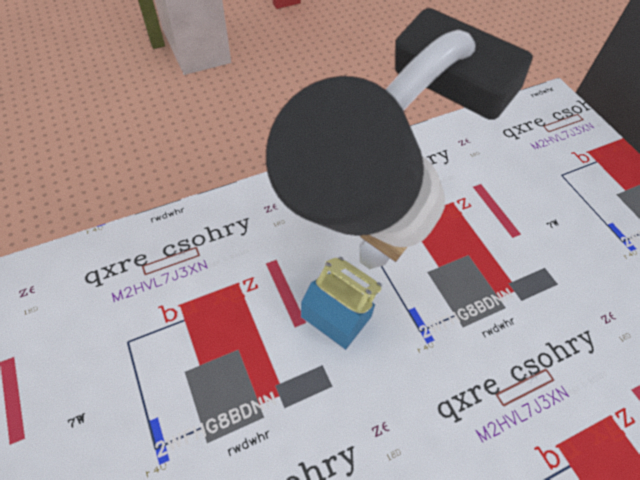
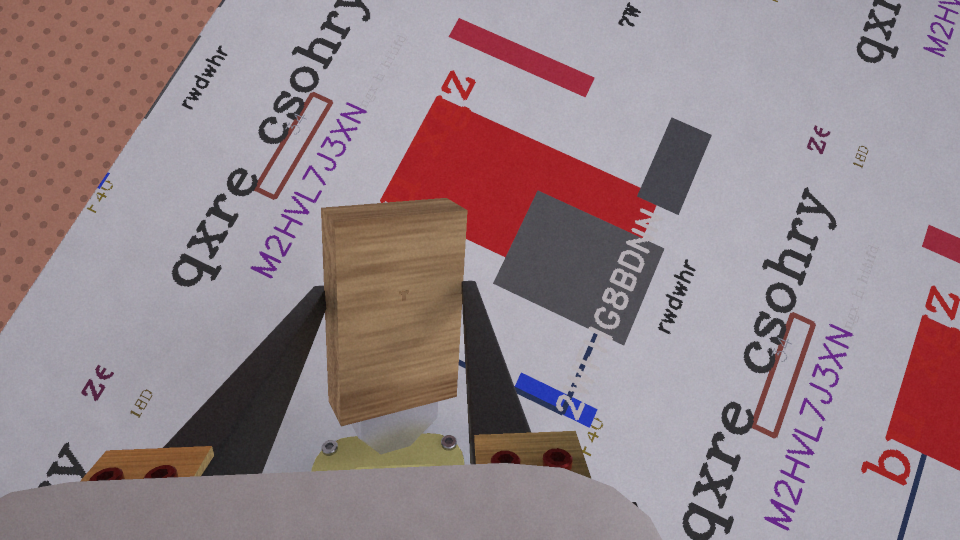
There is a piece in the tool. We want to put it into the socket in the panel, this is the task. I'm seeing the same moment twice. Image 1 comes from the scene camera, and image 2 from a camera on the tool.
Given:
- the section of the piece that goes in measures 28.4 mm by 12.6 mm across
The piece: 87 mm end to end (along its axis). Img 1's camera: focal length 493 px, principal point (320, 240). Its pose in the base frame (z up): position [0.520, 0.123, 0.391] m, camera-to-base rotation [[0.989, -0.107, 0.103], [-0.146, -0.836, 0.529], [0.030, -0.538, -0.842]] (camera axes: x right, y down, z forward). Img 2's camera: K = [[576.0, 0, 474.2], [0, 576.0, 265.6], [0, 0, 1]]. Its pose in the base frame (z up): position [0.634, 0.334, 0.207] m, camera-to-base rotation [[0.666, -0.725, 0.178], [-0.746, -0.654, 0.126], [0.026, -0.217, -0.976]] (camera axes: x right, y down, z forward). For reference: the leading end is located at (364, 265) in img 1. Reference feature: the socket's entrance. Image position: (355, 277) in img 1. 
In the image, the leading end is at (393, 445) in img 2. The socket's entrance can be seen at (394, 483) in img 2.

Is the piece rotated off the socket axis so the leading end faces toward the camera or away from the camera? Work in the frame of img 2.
toward
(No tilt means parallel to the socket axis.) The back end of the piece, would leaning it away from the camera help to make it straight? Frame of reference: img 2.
No
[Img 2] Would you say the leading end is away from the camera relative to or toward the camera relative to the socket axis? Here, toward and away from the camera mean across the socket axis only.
away
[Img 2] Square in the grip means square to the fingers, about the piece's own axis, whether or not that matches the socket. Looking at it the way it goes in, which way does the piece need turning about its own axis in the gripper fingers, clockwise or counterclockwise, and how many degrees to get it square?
26° clockwise
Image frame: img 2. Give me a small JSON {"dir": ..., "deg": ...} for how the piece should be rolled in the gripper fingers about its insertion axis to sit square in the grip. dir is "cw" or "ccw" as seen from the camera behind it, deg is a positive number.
{"dir": "cw", "deg": 26}
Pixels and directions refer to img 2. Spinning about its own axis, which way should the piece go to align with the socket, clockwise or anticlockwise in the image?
It should go clockwise.
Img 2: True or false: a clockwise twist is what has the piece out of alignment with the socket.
False
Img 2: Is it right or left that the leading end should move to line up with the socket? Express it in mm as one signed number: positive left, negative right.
1.6
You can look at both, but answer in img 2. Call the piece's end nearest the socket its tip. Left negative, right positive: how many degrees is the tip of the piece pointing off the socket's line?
-7°
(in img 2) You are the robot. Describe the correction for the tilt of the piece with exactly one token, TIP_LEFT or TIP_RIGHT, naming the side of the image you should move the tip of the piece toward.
TIP_RIGHT
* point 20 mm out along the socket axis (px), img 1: (365, 259)
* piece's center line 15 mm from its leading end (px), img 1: (373, 252)
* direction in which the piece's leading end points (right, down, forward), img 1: [-0.58, 0.80, 0.13]
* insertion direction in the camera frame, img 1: [-0.41, 0.83, 0.36]
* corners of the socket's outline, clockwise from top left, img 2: (355, 469), (435, 465), (434, 499), (351, 502)
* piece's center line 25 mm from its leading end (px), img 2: (393, 385)
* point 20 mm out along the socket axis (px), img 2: (388, 450)
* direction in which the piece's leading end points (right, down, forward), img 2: [-0.06, 0.93, 0.37]
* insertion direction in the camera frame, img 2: [0.01, 0.79, 0.61]
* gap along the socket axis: 11.6 mm
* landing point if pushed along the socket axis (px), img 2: (396, 464)
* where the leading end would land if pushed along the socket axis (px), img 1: (358, 275)
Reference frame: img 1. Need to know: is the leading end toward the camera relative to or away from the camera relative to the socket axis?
away
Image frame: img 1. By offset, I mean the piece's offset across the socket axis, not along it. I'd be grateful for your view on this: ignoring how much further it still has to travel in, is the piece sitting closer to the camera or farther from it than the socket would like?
farther
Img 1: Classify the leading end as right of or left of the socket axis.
right
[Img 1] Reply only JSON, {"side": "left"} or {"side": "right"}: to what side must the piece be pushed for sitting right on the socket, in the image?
{"side": "left"}
